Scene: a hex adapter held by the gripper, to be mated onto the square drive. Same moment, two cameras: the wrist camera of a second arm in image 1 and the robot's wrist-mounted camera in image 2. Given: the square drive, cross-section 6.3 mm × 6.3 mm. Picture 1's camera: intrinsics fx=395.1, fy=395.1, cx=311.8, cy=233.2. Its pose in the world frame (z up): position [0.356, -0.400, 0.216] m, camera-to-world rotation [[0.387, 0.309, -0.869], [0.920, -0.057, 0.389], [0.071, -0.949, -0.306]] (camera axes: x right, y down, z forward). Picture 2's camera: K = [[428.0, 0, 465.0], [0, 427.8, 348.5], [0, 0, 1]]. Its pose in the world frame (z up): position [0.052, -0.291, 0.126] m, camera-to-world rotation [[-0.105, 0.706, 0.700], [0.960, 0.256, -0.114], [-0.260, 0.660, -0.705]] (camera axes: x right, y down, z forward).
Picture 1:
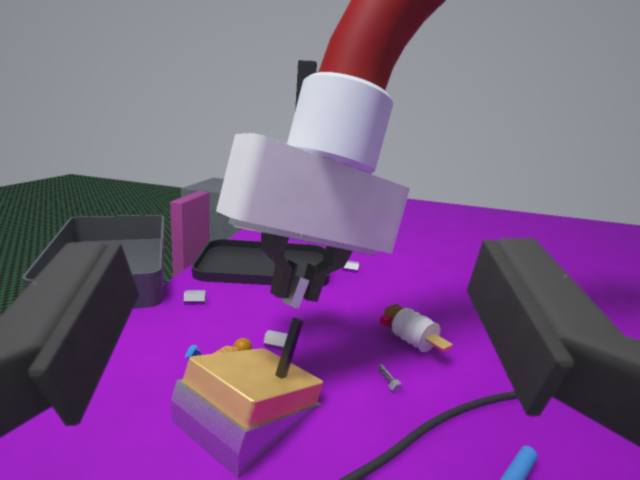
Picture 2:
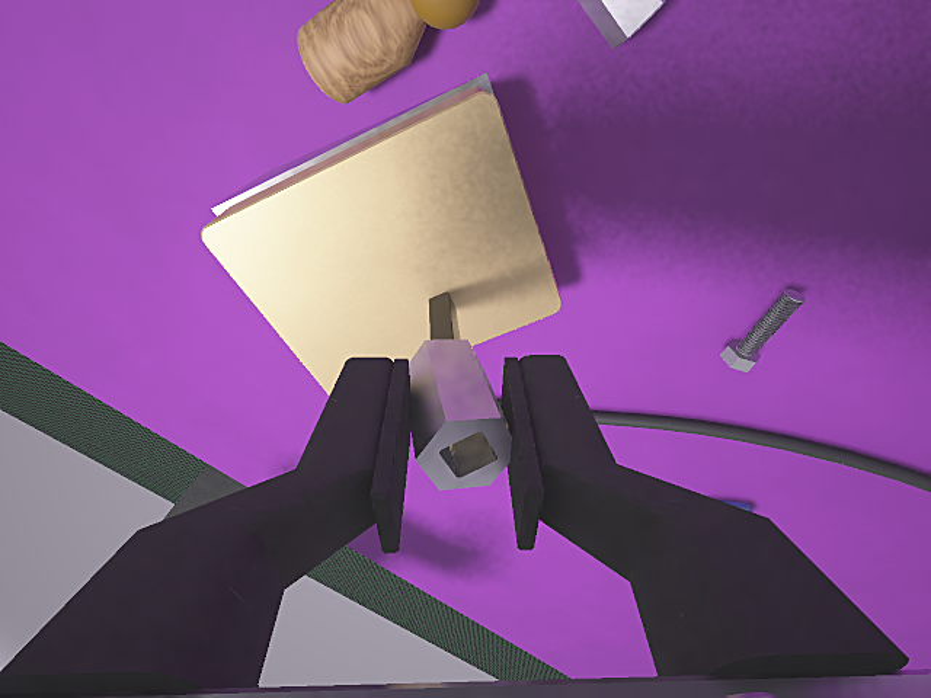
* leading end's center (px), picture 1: (290, 305)
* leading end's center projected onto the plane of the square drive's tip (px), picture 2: (442, 352)
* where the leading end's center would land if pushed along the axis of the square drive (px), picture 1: (288, 312)
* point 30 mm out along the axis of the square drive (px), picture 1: (310, 278)
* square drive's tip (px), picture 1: (298, 318)
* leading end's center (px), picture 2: (443, 369)
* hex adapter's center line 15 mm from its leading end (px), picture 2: (459, 423)
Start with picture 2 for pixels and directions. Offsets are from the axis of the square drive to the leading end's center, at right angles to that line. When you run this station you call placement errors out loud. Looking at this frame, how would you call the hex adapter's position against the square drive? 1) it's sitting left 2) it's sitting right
1
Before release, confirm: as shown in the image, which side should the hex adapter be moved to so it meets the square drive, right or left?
Right
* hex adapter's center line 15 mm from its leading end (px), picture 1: (297, 286)
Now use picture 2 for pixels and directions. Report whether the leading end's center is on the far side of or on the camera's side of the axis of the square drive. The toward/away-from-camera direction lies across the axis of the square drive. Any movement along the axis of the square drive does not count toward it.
camera's side
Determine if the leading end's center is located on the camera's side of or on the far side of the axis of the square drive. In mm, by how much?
12.7 mm to the camera's side
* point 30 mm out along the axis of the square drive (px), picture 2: (463, 528)
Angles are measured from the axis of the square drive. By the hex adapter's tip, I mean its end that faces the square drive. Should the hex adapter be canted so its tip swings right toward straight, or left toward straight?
Right
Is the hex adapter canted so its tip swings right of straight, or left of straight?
Left
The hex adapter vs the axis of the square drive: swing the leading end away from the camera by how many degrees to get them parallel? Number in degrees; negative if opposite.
-3
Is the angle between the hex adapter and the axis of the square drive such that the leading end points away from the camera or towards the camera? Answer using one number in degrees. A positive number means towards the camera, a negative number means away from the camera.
-3
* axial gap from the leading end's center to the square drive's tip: 5.8 mm
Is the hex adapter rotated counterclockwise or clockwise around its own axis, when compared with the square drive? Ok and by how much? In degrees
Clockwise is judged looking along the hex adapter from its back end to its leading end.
1° counterclockwise
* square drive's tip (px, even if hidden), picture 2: (451, 400)
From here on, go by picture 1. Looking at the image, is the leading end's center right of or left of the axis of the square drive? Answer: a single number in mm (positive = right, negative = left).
-8.4
